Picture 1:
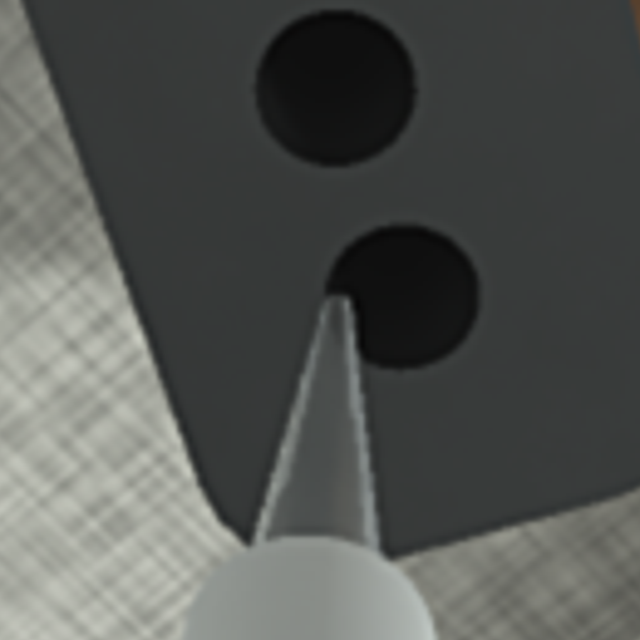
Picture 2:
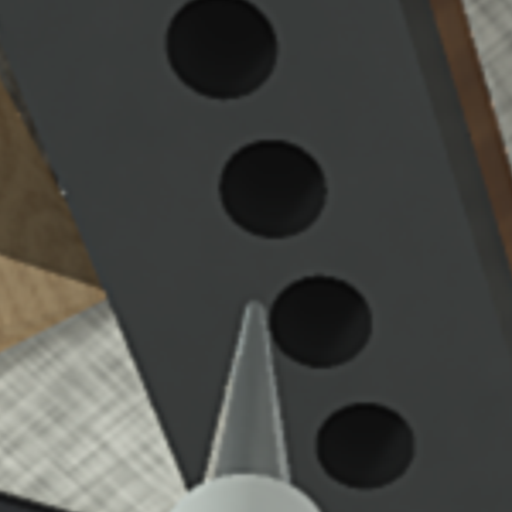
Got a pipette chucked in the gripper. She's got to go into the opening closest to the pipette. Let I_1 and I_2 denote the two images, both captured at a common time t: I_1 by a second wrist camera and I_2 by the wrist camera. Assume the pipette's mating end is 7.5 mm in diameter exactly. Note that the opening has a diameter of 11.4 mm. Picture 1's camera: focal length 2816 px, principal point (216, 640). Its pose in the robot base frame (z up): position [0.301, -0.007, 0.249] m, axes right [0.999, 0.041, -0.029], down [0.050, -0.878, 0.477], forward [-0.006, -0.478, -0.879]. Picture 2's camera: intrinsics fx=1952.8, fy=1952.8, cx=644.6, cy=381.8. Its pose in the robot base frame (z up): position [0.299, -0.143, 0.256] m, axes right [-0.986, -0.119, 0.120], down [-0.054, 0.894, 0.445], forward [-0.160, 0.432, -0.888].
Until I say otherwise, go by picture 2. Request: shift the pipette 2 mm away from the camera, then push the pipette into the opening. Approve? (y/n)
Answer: No. Swing the pipette's tail end 2° left, pivoting on its tip. Then make that move, and slide it straight in.
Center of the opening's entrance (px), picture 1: (335, 89)
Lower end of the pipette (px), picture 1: (337, 307)
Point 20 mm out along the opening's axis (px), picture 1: (338, 185)
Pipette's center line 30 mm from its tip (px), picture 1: (317, 536)
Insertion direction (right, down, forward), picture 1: [0.03, -0.48, 0.88]
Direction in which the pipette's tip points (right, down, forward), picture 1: [0.07, -0.48, 0.87]
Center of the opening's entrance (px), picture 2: (273, 189)
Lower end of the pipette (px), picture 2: (255, 309)
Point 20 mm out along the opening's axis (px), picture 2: (263, 263)
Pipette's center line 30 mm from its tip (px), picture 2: (248, 469)
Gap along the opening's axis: 36 mm
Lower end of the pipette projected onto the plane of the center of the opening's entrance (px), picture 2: (274, 171)
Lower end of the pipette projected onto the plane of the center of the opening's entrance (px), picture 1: (333, 117)
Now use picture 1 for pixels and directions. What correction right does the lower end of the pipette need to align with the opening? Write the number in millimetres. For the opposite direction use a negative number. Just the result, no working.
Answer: 0
